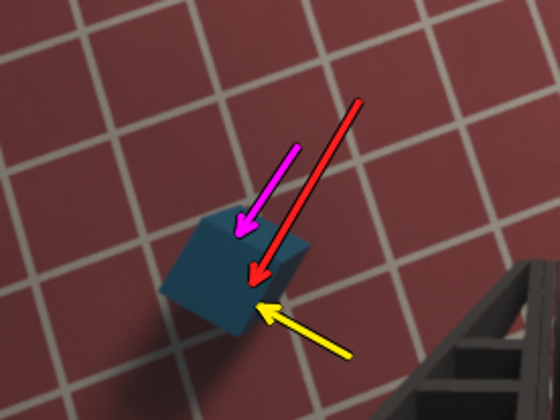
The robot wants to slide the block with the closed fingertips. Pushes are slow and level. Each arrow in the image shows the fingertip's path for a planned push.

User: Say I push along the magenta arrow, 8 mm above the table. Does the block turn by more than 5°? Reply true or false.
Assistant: true

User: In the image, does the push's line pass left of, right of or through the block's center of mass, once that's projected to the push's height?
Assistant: Left of it

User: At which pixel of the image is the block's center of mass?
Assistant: (239, 266)

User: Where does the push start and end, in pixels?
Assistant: From (297, 146) to (239, 233)
